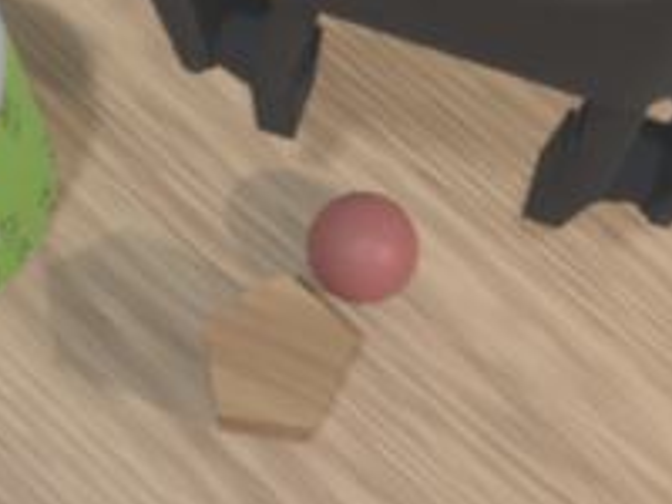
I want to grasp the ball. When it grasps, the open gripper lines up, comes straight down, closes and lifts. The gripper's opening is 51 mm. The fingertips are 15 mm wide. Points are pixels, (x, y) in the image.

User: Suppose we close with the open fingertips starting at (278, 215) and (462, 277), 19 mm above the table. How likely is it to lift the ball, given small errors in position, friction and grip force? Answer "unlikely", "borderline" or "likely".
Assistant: borderline
